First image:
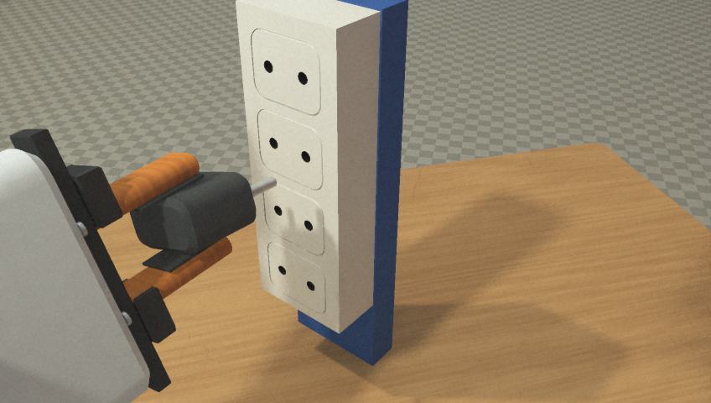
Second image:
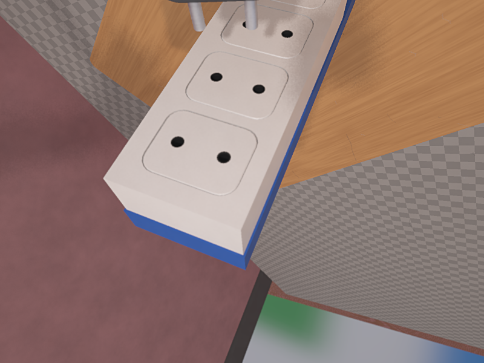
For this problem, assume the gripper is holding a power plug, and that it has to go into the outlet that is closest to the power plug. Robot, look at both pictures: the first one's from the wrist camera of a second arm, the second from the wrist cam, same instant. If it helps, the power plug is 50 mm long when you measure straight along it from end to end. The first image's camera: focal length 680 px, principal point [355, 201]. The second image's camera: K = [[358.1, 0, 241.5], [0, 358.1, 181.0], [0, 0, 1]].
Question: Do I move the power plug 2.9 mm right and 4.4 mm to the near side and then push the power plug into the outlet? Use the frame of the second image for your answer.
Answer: Not yet. Tilt the power plug's tail end 3° right and 4° to the far side, pivoting on its tip. Roll it 19° clockwise, as seen from its tail end. Then make that move, and slide it straight in.

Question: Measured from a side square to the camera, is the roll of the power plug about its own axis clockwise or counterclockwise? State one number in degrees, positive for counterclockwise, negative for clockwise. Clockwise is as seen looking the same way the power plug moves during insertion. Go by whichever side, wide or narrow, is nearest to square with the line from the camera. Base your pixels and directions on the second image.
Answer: -10
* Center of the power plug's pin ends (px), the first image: [257, 180]
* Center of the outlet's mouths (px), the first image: [289, 149]
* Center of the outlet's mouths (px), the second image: [237, 83]
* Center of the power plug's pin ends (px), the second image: [225, 27]
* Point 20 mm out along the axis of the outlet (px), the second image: [234, 43]
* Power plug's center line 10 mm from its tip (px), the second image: [222, 3]
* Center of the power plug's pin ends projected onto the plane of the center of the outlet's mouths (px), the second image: [229, 75]
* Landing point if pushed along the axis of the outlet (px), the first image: [297, 158]

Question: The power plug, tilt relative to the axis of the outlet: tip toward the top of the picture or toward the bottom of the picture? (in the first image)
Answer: Down

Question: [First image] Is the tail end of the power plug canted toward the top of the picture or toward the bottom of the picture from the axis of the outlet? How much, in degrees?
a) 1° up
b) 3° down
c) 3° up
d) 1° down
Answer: c
